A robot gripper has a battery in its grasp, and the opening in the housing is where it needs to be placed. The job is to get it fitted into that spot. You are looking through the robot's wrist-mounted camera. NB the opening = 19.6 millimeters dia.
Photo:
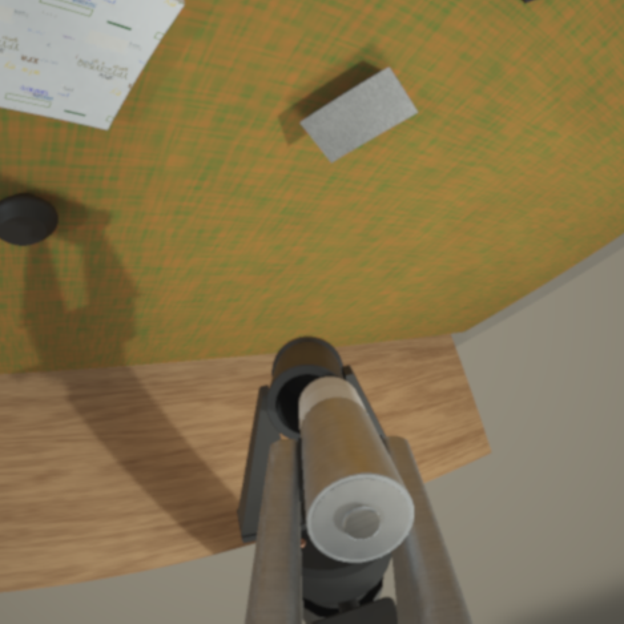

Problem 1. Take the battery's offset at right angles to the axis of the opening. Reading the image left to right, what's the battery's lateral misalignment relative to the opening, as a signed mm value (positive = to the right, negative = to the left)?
+7 mm
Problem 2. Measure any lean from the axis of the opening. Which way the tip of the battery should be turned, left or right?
It should be turned to the right.
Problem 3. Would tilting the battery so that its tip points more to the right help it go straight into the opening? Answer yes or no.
yes
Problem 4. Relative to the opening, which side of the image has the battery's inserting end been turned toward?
Left
